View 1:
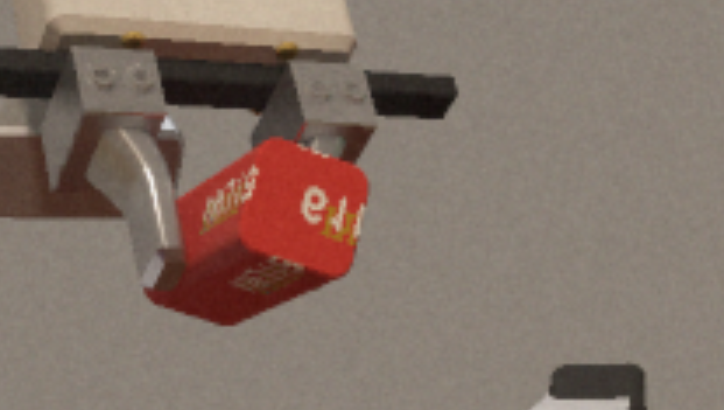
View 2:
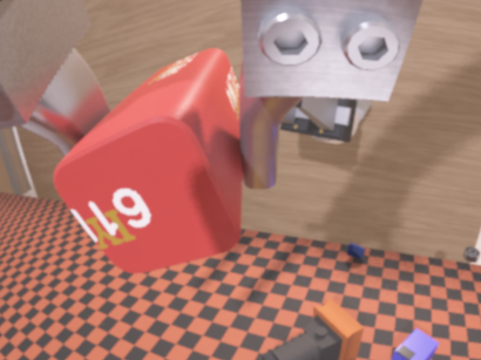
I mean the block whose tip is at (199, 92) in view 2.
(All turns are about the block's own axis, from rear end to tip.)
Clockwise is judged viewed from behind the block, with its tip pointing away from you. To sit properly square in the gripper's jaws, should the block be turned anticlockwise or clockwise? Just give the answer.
Clockwise
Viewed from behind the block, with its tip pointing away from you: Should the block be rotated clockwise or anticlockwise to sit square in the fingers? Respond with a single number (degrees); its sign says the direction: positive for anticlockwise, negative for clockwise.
-18
